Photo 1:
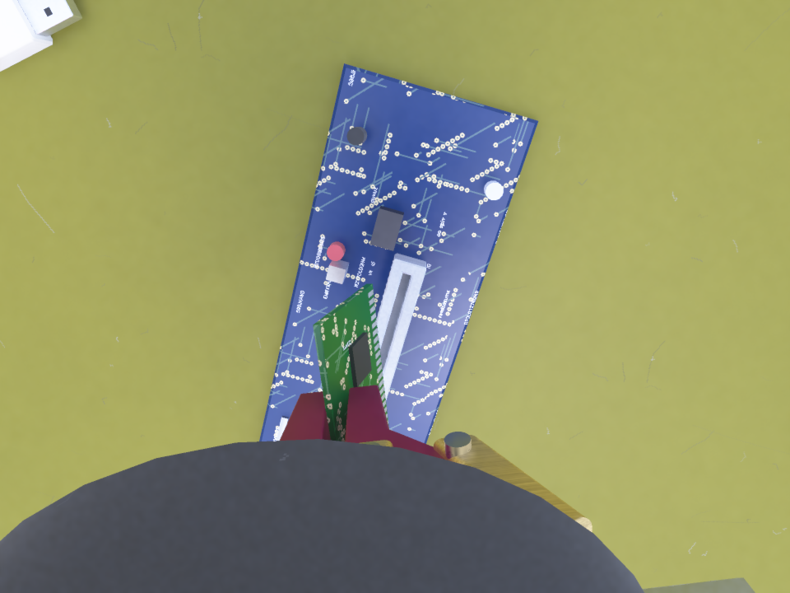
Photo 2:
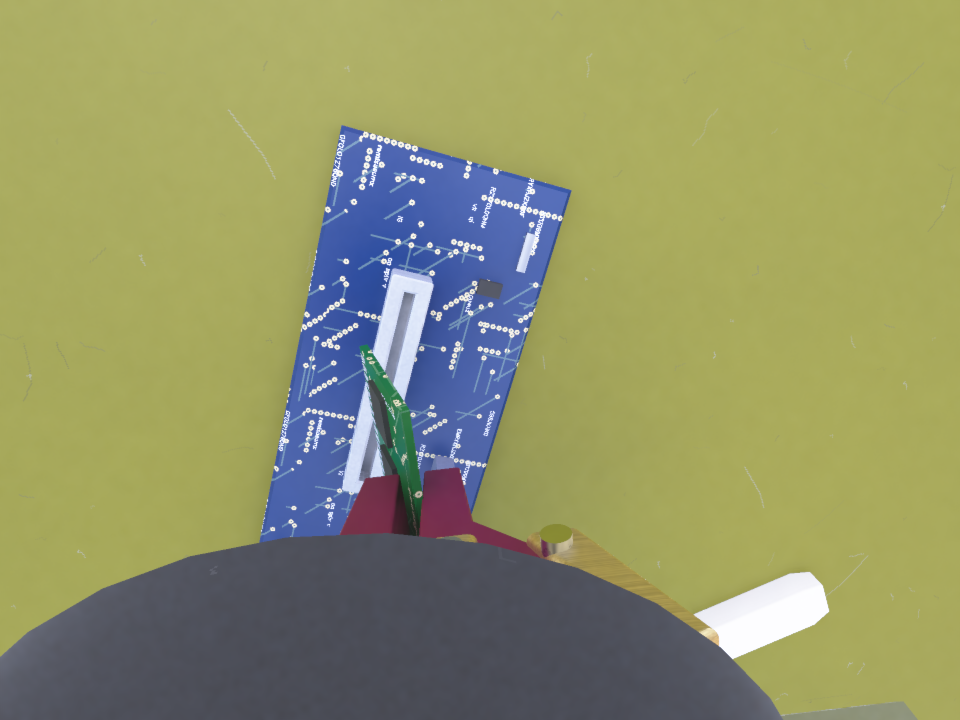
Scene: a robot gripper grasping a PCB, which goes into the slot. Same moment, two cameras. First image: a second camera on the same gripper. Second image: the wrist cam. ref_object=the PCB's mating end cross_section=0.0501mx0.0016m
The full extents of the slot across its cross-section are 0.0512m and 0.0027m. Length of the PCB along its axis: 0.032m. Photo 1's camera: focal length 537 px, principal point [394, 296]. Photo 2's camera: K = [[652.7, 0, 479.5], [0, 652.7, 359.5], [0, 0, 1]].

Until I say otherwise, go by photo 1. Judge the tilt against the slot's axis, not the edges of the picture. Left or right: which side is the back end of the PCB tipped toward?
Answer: Left
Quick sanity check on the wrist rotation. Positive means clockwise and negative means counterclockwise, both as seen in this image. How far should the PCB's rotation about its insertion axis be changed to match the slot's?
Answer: 22°
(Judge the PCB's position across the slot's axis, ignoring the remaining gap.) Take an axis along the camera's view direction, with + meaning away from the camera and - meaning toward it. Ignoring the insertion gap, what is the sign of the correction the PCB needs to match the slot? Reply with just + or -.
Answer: +
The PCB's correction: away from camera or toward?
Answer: Away from the camera.
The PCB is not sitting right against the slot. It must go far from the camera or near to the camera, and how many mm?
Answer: Far from the camera, by 4 mm.
